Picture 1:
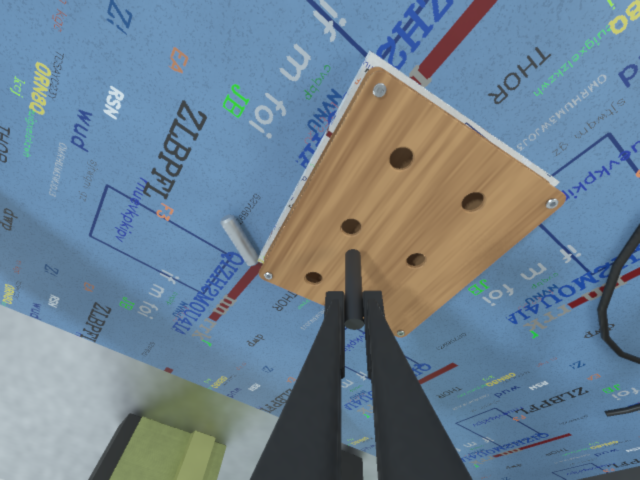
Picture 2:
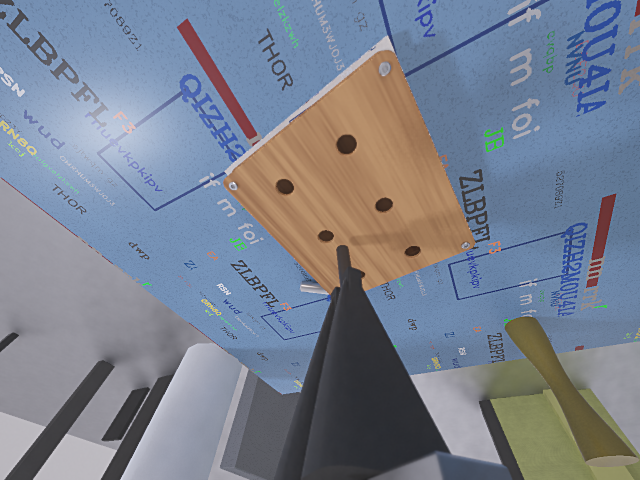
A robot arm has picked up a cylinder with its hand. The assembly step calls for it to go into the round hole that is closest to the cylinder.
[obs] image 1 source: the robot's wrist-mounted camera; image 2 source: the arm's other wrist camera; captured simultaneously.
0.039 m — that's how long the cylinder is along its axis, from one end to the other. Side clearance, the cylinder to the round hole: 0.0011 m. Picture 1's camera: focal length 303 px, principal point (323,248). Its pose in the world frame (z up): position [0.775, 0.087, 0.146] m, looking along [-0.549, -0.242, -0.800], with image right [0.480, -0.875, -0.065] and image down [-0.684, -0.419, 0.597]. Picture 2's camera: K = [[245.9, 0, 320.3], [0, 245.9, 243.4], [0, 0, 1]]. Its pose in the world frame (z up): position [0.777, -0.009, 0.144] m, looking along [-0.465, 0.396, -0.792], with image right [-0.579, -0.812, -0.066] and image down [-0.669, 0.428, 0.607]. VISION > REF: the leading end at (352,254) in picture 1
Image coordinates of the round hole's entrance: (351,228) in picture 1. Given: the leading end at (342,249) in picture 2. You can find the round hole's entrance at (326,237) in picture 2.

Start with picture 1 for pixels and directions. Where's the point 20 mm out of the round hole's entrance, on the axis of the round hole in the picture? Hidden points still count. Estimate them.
(351,253)

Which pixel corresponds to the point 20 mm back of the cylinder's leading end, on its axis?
(353,287)

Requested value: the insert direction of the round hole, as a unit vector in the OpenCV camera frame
[0.06, -0.60, 0.80]

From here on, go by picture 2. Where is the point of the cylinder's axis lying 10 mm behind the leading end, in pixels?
(344,261)

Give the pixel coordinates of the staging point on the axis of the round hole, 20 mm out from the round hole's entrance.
(324,259)

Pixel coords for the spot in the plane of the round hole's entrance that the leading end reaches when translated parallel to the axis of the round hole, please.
(342,242)

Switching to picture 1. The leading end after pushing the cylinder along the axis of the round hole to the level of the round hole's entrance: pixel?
(352,245)

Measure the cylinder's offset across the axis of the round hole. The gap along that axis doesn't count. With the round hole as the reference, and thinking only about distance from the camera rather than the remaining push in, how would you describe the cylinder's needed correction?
Closer to the camera

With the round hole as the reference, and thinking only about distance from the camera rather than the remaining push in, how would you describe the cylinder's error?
Further from the camera than the target

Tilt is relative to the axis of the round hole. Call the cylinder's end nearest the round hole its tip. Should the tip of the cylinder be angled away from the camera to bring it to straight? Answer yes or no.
yes

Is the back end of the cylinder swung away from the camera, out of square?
Yes
